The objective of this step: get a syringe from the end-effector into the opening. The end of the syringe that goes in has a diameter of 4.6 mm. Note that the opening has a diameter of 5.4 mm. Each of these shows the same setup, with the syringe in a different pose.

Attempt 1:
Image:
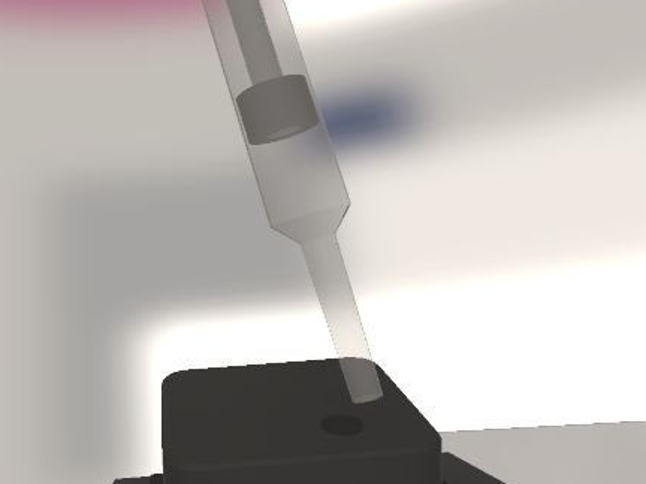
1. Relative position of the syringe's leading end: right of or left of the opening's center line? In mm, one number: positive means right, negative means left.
3.2
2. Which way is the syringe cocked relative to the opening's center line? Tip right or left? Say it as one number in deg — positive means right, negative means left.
15
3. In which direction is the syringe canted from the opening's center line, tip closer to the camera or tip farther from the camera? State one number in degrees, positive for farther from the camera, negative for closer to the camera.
-12
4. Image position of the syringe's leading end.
(367, 398)
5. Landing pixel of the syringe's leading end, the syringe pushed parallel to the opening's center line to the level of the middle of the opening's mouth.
(368, 427)
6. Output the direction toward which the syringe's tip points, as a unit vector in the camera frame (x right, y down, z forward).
[0.27, 0.95, -0.18]

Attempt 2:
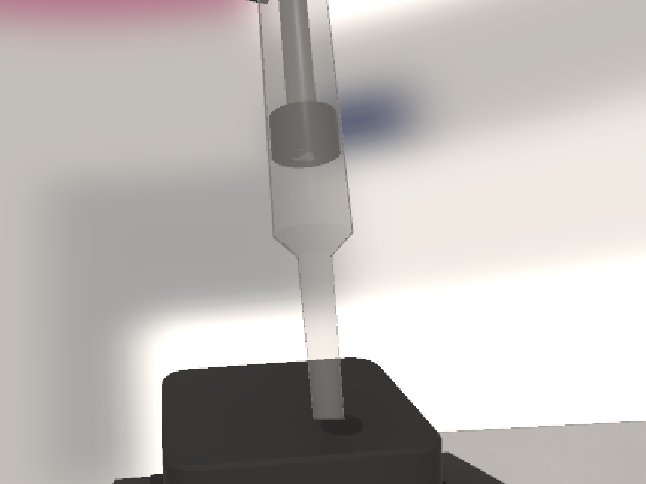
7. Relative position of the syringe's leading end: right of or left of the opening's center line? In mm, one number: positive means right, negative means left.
-1.5
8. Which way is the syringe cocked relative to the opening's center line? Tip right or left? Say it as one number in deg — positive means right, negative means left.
3
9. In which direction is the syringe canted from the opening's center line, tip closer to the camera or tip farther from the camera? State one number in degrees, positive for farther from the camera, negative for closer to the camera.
-26
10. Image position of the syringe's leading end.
(328, 419)
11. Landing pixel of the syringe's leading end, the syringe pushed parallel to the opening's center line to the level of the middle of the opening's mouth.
(329, 432)
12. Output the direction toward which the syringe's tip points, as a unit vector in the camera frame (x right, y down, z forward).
[0.01, 0.93, -0.36]

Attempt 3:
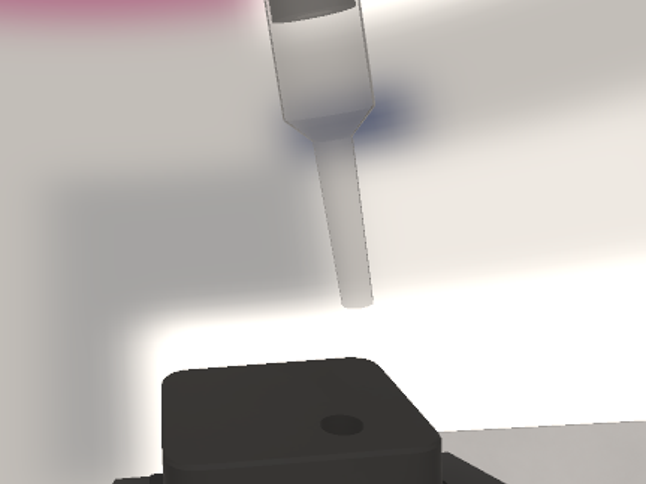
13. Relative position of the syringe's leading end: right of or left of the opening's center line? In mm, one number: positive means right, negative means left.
2.5
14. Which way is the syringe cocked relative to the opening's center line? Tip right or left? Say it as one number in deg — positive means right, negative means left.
6
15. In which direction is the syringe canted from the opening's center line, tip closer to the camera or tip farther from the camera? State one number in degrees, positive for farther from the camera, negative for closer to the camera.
3
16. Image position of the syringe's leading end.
(357, 303)
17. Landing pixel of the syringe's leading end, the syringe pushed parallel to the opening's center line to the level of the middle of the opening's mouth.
(362, 427)
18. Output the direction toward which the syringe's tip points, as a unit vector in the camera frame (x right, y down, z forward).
[0.17, 0.98, 0.11]

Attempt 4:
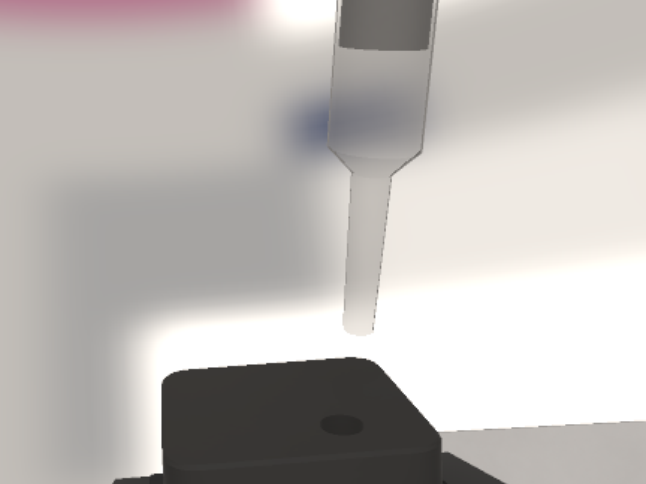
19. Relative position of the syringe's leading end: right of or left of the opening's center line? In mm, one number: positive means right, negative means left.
2.4
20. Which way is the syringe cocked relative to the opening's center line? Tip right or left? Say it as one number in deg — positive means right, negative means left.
-6
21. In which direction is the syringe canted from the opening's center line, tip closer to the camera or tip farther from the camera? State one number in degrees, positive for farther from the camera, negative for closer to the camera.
9
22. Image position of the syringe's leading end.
(358, 328)
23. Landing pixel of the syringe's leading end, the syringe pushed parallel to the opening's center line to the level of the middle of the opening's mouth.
(361, 417)
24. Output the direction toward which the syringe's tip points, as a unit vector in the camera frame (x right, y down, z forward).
[-0.01, 0.96, 0.26]

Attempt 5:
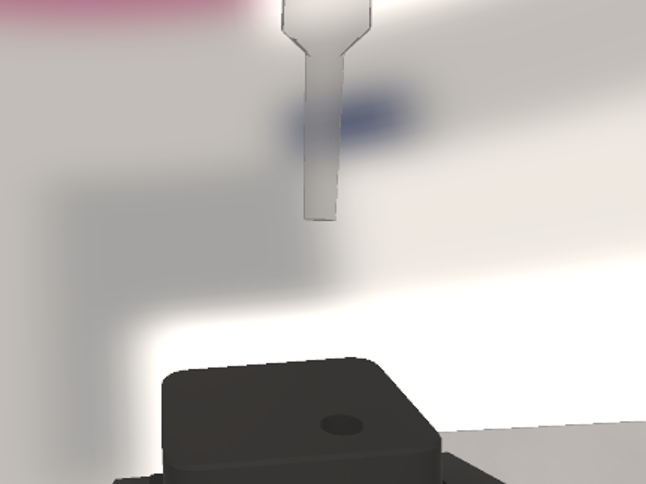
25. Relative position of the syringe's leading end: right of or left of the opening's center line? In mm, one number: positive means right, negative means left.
-1.5
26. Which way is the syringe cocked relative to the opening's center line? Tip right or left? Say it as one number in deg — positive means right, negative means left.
-4
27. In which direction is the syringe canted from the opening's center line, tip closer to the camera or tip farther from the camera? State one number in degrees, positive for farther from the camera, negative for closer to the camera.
-14
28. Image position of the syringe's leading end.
(319, 220)
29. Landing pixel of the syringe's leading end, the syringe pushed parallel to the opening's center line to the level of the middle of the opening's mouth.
(329, 437)
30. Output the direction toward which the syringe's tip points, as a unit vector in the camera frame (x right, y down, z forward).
[-0.06, 0.99, -0.13]

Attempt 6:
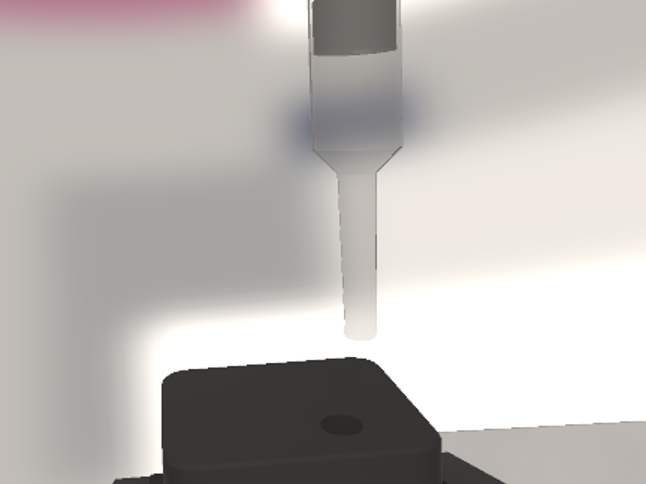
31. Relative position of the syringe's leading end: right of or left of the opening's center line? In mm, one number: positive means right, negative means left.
2.7
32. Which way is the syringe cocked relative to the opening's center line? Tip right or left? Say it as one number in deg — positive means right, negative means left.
-1
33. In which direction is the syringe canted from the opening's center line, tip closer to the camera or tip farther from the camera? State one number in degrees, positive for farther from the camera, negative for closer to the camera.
-1
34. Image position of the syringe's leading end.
(360, 336)
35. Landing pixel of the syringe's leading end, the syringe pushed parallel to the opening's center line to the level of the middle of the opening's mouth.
(364, 421)
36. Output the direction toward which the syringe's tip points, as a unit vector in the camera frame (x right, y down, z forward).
[0.04, 1.00, 0.08]

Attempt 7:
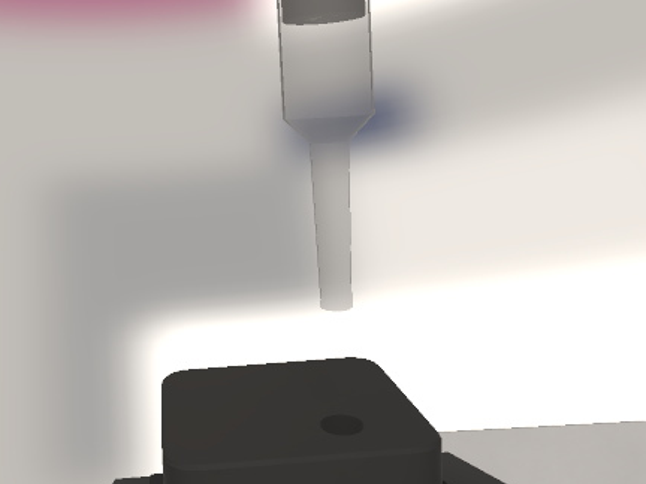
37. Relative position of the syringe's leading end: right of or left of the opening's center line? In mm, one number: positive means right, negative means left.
0.0
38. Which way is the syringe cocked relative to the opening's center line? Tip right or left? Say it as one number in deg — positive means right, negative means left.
0
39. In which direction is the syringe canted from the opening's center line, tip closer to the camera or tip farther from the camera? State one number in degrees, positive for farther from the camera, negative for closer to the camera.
0
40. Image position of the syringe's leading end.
(336, 306)
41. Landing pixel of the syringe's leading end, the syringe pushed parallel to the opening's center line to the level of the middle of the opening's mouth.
(341, 424)
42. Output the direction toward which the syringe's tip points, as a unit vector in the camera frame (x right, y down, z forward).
[0.06, 0.99, 0.09]

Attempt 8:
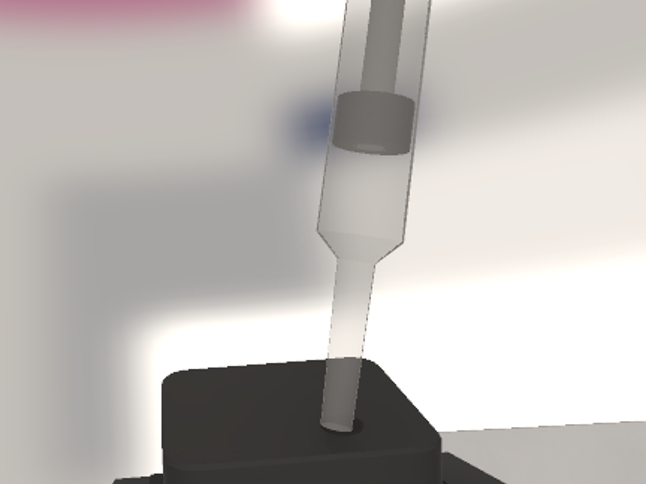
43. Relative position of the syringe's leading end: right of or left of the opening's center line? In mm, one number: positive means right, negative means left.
-0.7
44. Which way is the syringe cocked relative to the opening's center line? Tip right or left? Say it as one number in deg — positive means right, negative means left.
-10
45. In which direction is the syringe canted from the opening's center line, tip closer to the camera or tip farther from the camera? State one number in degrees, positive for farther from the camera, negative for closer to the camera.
-14
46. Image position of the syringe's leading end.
(336, 427)
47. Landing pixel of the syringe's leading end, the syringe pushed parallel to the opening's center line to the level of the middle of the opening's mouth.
(336, 432)
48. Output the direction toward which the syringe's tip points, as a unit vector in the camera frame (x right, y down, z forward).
[-0.15, 0.98, -0.11]
